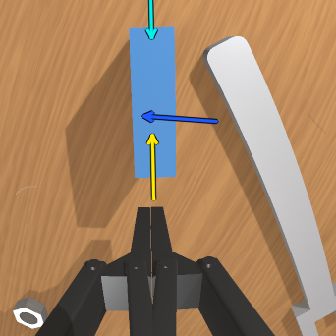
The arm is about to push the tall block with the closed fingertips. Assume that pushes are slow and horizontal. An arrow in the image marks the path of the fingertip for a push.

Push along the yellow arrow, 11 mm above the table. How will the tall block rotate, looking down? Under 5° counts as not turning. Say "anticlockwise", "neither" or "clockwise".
neither
